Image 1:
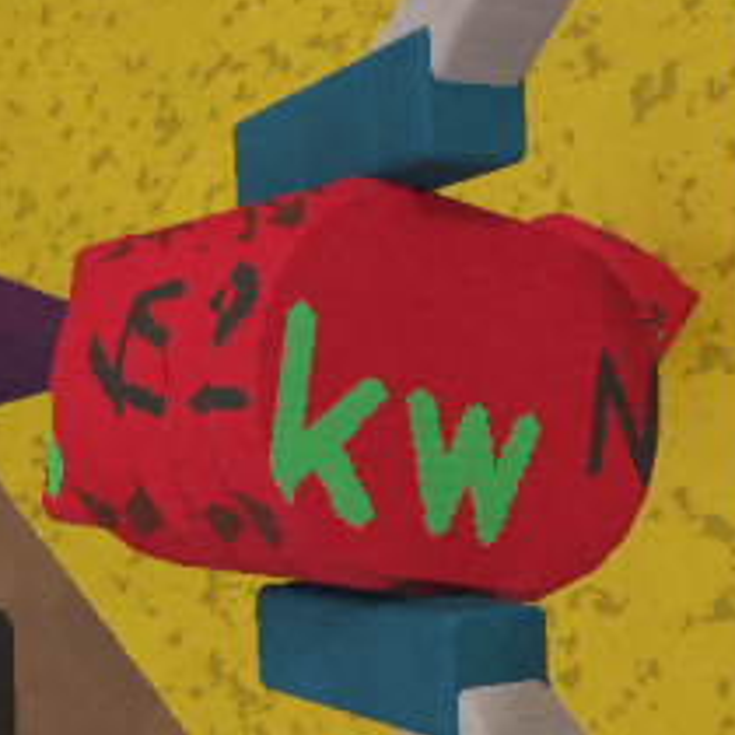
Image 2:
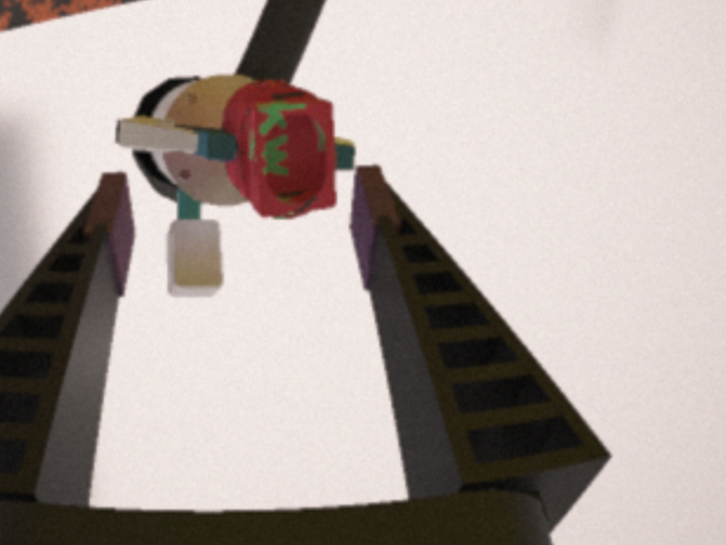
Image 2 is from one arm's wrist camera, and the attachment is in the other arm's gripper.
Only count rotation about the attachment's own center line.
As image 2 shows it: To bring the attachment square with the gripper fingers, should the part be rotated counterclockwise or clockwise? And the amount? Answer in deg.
Clockwise, 11°
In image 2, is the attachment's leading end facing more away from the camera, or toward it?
Toward
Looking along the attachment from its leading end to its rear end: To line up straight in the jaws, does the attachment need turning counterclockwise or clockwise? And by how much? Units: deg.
Clockwise, 11°
